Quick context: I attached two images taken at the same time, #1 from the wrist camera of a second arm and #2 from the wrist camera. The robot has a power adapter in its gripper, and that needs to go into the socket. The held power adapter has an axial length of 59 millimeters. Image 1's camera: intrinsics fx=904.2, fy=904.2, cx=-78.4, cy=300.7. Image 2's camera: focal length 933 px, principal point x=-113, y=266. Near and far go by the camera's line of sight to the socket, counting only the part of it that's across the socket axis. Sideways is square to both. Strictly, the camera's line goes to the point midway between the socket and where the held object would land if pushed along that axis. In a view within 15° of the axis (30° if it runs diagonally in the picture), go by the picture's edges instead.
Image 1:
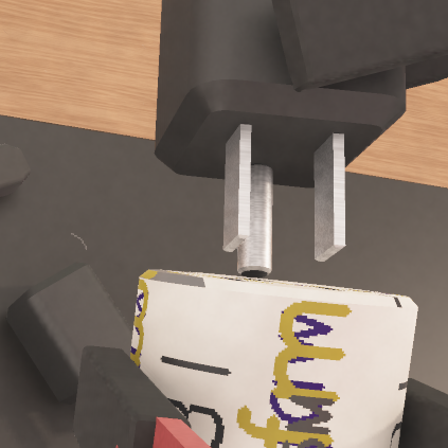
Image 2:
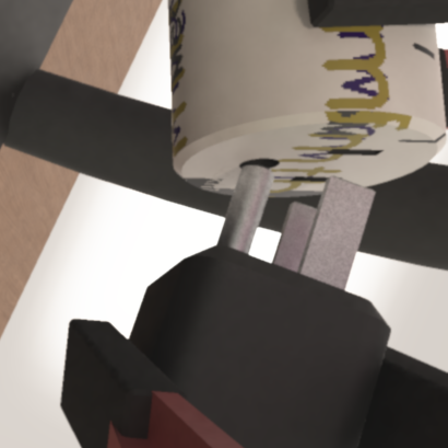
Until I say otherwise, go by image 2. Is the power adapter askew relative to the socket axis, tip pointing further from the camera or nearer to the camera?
further

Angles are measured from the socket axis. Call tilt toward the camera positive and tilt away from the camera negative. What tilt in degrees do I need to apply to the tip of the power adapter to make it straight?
+9°

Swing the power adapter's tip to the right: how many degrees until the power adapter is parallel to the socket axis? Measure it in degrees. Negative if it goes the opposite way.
-18

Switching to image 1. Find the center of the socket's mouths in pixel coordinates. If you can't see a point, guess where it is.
x=268, y=281

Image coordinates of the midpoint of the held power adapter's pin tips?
x=268, y=261

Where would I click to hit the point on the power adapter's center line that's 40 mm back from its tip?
x=271, y=15

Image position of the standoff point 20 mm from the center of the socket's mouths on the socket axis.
x=286, y=139

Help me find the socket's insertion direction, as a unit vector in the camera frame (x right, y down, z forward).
[-0.10, 0.99, 0.08]

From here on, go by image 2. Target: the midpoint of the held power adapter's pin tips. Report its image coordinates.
x=297, y=184

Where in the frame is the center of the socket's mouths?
x=299, y=165

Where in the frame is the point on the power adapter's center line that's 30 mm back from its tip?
x=235, y=373

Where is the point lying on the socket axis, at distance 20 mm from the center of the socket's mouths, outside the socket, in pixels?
x=307, y=299

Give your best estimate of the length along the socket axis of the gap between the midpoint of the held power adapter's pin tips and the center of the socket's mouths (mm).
2.8 mm

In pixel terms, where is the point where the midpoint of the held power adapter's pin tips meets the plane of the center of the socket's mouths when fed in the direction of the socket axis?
x=296, y=165

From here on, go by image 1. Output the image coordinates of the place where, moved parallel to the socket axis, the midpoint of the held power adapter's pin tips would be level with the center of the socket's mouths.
x=266, y=281

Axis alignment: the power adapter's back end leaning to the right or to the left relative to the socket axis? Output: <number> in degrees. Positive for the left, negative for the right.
6

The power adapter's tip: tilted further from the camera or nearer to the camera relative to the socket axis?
nearer

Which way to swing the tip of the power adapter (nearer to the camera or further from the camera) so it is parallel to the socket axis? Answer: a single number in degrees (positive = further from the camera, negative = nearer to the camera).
19
